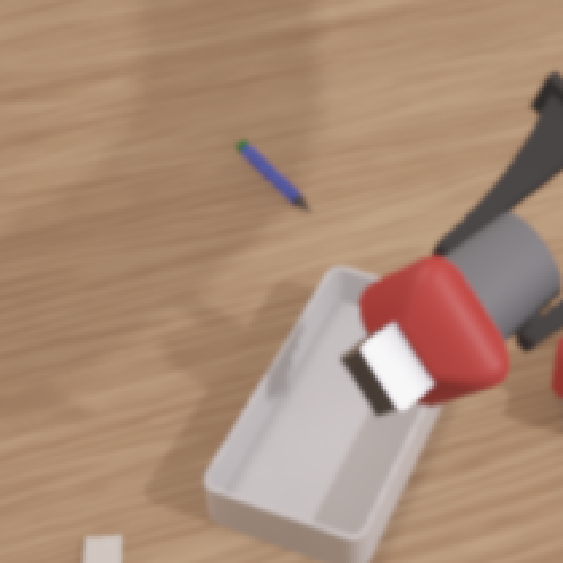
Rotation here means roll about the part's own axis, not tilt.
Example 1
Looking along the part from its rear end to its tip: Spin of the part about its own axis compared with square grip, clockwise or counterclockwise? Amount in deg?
counterclockwise, 19 degrees
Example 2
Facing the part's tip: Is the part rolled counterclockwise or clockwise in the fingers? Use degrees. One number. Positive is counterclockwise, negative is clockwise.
-19
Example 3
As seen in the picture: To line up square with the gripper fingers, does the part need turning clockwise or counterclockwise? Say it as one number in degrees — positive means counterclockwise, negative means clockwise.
19
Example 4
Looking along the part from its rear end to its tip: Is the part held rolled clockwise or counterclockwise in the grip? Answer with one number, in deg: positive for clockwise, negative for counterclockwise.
-19
